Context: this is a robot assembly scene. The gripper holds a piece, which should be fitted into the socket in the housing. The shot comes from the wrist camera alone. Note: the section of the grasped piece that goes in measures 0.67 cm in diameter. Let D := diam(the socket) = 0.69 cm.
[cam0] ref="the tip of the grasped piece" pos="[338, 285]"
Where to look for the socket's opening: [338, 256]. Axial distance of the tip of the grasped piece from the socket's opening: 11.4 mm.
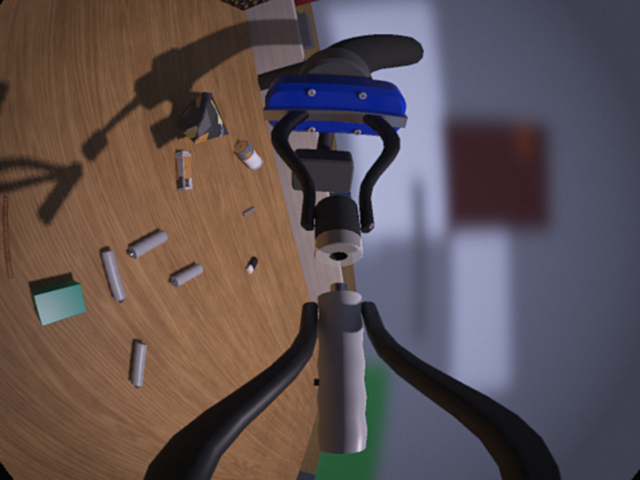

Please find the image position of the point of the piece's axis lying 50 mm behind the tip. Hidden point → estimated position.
[341, 420]
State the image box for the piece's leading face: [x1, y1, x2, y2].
[330, 282, 347, 288]
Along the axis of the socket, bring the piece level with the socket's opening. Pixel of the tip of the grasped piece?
[337, 259]
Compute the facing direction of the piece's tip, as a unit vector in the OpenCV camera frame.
[0.00, -0.82, 0.57]
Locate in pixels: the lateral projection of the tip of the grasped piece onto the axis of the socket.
[339, 283]
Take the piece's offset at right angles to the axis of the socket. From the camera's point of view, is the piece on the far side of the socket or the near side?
The far side
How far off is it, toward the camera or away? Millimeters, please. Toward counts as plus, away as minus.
-2.4 mm
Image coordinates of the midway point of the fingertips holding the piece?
[339, 306]
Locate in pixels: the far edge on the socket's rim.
[338, 260]
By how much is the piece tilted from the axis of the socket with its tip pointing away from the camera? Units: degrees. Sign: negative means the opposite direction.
0
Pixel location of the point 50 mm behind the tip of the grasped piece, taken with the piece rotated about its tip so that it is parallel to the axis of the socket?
[341, 420]
